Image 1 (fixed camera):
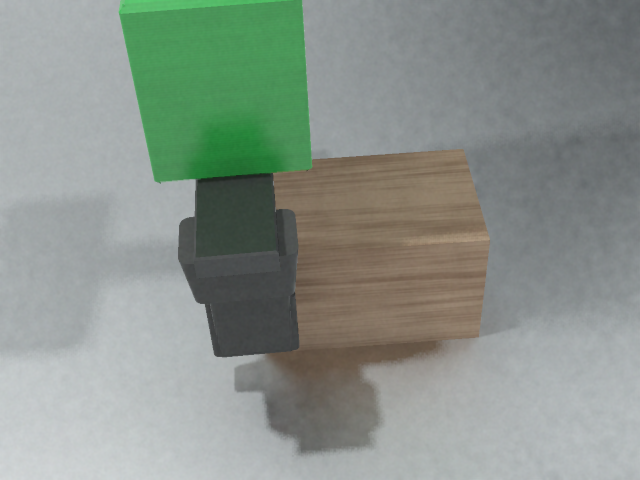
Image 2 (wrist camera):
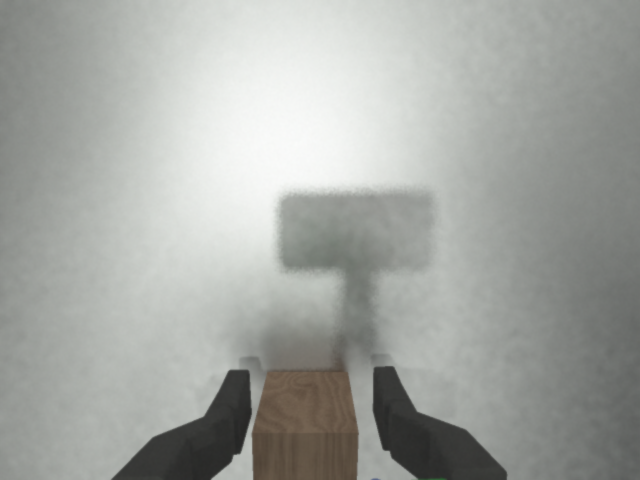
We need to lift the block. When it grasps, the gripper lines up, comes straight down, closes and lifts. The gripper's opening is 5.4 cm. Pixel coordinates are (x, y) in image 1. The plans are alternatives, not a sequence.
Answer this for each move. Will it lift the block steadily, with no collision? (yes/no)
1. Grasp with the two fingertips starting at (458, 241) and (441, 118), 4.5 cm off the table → no
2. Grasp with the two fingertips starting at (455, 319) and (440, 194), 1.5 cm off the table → yes
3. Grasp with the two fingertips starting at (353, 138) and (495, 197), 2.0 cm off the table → no
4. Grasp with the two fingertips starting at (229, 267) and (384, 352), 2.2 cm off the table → no
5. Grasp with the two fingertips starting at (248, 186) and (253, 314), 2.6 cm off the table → yes
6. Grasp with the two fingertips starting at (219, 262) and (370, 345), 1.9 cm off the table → no
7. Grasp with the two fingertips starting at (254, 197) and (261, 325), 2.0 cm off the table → yes
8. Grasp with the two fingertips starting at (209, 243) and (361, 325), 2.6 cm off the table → no
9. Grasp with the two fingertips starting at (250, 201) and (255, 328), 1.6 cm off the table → yes
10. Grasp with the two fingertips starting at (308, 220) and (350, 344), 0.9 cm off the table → yes
